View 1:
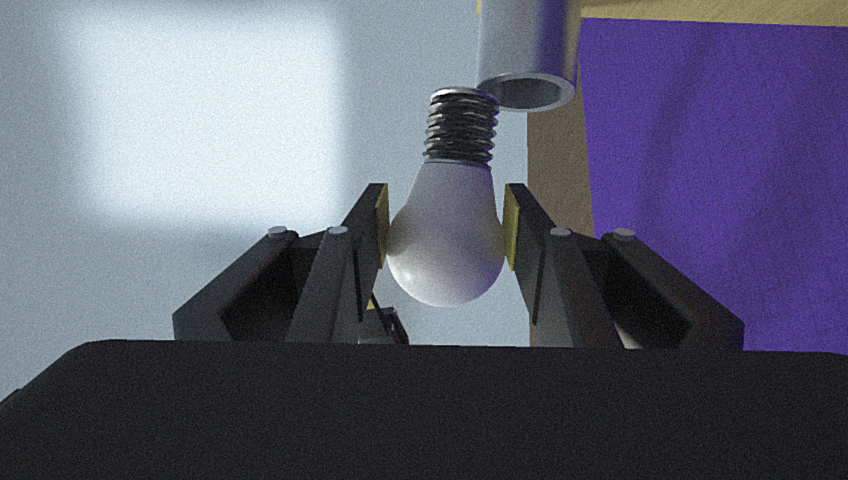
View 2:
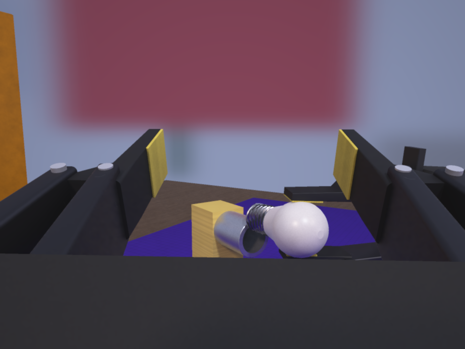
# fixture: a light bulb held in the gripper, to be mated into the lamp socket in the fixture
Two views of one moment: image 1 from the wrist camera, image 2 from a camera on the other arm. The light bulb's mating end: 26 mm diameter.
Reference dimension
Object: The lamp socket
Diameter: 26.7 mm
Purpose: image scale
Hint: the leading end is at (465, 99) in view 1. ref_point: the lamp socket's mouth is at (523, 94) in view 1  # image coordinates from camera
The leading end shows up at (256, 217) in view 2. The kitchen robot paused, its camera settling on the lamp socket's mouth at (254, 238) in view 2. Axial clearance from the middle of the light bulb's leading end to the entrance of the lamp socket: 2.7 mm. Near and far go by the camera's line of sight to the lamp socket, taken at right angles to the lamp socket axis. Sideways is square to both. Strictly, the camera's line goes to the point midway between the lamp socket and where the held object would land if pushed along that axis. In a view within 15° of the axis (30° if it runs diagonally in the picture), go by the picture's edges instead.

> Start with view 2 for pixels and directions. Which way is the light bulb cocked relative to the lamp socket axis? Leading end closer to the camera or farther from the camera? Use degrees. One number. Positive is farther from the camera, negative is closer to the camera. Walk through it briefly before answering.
Leading end at (256, 217)
50 mm back along its center line: (296, 228)
If it were straight, that would be at (298, 231)
The difference has a component of 3.1 px closer to the camera
At about 0.88 px/mm, that's 3.1 / 0.88 = 3.5 mm
Its rear end leans asin(3.5 / 50) = 4° that way, so its leading end points farther from the camera
Answer: 4

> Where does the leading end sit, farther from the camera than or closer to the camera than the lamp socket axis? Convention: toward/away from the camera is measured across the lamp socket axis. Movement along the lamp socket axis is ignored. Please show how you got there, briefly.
View 2: leading end at (256, 217), lamp socket at (254, 238)
View 1: leading end at (465, 99), lamp socket at (523, 94)
Let g be the gap along the axis, d the offset away from view 2's camera, and s the offset downward in view 2
s ≈ -18.8 mm
In view 2 it looks -5.0 mm out along the axis: 0.68 g + 0.73 d + 0.03 s = -5.0
In view 1 it looks 1.2 mm out along the axis: 0.92 g - 0.32 d + 0.22 s = 1.2
Solving: g = 2.8 mm, d = -8.7 mm
Answer: closer

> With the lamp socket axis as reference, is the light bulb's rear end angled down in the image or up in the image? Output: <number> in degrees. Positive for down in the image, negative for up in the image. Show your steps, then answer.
Leading end at (256, 217)
50 mm back along its center line: (296, 228)
If it were straight, that would be at (298, 231)
The difference has a component of 2.0 px up in the image
At about 1.31 px/mm, that's 2.0 / 1.31 = 1.5 mm
Its rear end leans asin(1.5 / 50) = 2° that way, so its leading end points down in the image
Answer: -2

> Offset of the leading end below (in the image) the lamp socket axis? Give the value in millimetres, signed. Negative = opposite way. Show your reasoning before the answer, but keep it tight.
Leading end at (256, 217), lamp socket at (254, 238)
Gap along the axis ≈ 2.7 mm
Pushed straight in, it lands at (254, 216)
Its miss has a component of 21.1 px up in the image
Scale that way ≈ 1.12 px/mm
Offset = 21.1 / 1.12 = 18.8 mm
Answer: -18.8
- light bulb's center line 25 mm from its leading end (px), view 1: (455, 168)
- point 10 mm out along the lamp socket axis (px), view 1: (522, 122)
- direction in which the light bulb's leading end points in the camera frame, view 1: [0.13, -0.99, 0.00]
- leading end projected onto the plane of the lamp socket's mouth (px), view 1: (465, 91)
